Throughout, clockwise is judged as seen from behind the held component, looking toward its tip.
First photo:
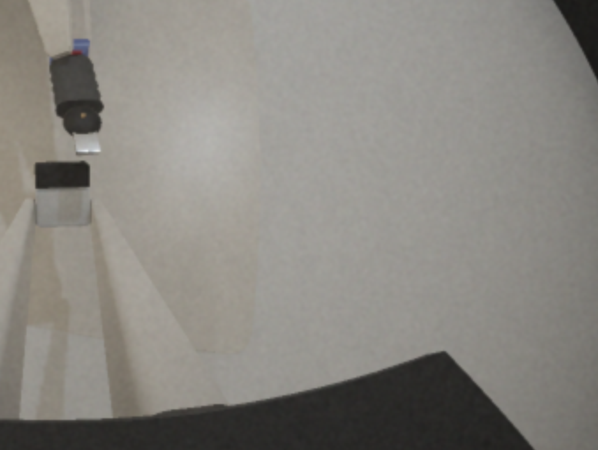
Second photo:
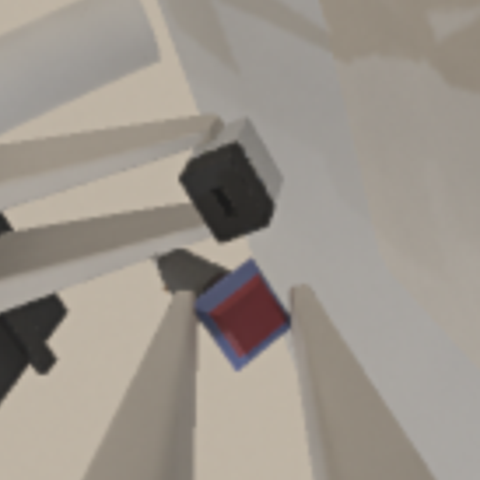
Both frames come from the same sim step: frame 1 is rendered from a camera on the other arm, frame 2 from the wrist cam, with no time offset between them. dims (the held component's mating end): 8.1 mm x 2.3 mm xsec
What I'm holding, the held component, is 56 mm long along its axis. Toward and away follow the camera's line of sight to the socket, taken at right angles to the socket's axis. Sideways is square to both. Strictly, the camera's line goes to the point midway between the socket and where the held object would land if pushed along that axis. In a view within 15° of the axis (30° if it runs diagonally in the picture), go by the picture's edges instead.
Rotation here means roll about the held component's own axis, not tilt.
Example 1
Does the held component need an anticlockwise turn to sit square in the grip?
No
